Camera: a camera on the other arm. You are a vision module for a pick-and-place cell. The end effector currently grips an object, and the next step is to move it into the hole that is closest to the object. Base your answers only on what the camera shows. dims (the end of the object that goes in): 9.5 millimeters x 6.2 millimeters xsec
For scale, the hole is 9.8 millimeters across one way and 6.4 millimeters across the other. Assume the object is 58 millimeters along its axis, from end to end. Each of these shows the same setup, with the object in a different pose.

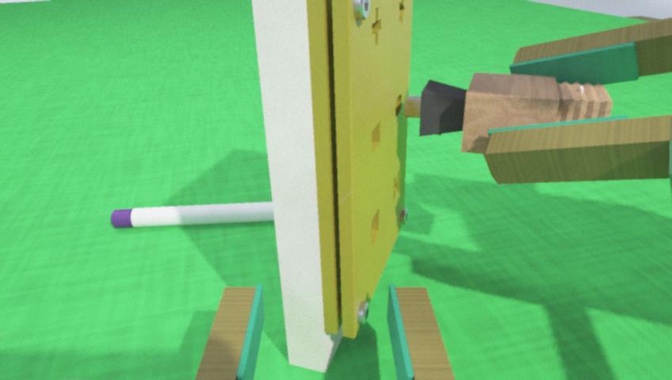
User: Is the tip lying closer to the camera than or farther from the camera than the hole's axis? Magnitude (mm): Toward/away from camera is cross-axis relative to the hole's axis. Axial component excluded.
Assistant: 0.0 mm
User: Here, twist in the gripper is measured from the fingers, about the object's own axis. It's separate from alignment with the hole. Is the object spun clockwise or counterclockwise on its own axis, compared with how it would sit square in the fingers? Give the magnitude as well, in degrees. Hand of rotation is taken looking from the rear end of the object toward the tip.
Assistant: clockwise, 23 degrees
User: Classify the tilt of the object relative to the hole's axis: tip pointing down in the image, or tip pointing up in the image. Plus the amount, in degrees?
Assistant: 0 degrees
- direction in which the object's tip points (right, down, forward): [-0.95, -0.12, 0.30]

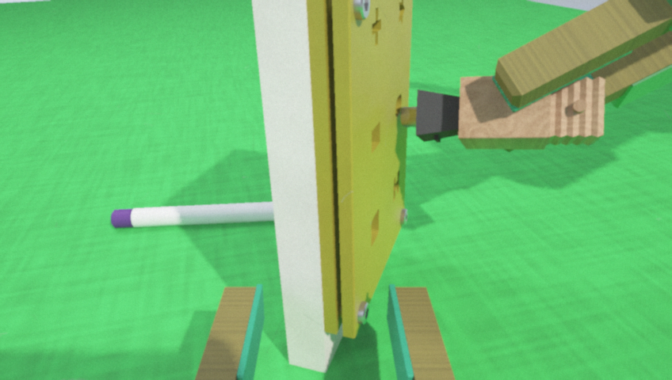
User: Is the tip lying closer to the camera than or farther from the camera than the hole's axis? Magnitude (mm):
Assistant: farther, 1.5 mm
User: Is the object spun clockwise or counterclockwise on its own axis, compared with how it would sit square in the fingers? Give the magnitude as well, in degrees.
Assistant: counterclockwise, 11 degrees
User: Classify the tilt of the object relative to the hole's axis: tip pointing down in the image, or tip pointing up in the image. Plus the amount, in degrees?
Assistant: down, 6 degrees
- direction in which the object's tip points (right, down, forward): [-0.94, -0.03, 0.35]

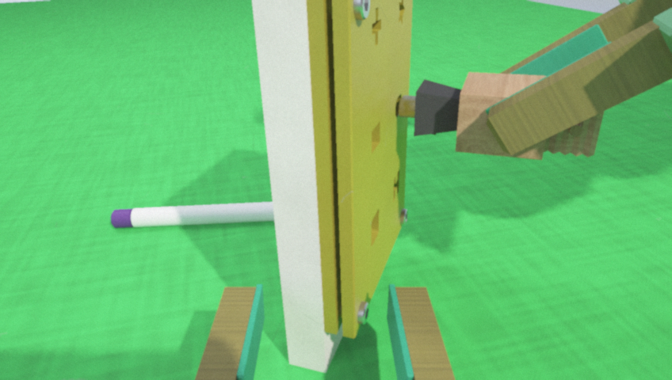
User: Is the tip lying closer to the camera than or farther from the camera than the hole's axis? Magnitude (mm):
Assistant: 0.0 mm
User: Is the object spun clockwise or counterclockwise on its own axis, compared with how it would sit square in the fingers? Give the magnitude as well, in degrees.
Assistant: 0 degrees
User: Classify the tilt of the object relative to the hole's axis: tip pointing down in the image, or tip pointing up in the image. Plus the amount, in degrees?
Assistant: 0 degrees
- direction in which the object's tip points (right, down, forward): [-0.95, -0.12, 0.30]
